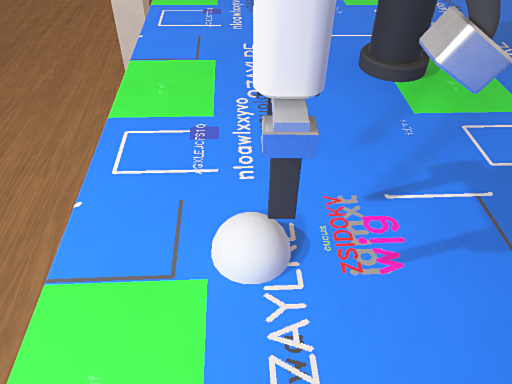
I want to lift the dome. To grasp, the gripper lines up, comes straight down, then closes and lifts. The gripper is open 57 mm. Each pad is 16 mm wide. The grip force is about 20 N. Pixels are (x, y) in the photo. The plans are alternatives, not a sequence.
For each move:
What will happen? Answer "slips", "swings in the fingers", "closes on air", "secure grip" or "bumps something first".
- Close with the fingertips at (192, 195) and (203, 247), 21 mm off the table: closes on air
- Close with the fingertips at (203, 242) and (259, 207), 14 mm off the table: slips
